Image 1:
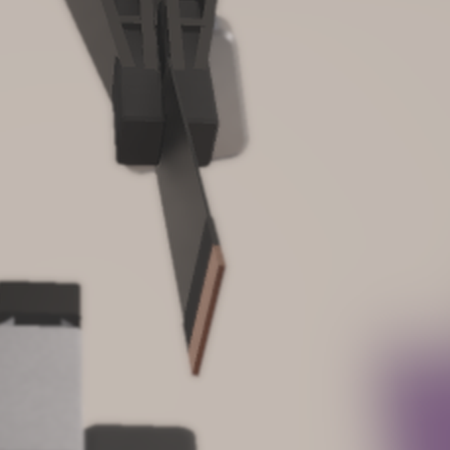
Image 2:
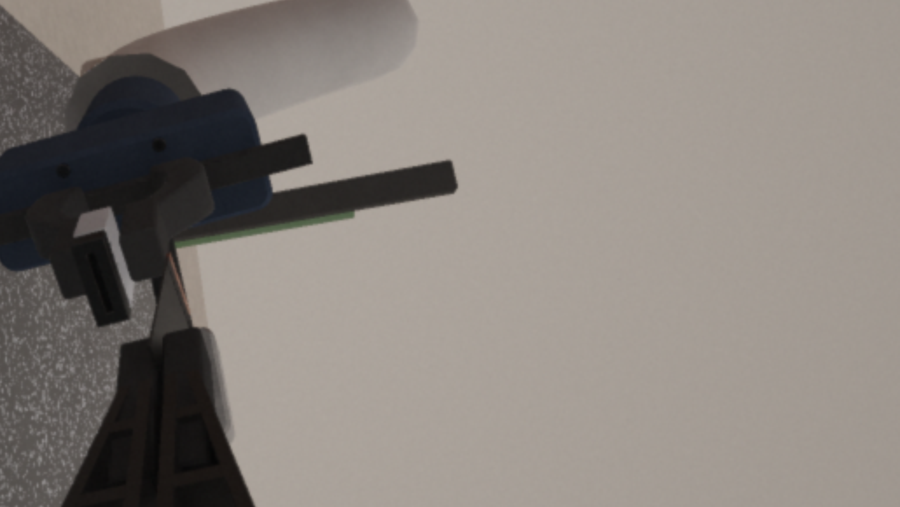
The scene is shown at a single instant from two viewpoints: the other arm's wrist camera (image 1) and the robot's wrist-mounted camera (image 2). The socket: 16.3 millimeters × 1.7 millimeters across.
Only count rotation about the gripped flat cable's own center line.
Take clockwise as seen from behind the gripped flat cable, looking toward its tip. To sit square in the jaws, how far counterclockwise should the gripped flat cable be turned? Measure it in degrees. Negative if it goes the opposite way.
-4
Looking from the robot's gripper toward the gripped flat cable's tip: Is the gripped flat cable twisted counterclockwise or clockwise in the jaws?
counterclockwise
